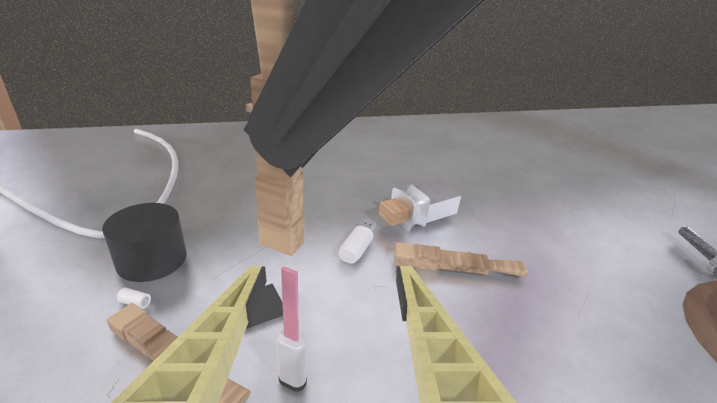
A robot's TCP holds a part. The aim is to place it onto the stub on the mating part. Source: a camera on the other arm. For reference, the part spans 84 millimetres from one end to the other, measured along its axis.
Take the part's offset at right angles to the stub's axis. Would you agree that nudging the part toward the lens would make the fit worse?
No

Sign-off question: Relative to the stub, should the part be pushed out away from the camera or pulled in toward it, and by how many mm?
In toward the camera, 1.7 mm

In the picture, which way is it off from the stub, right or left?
left
